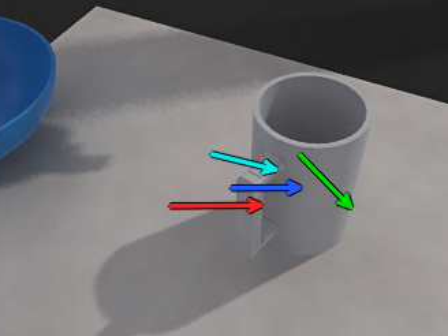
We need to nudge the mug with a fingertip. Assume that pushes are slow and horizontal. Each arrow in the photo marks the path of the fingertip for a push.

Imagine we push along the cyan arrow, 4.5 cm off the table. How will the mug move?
It slides along with almost no turn.

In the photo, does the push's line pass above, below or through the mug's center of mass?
Through it

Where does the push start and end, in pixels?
From (212, 154) to (275, 169)
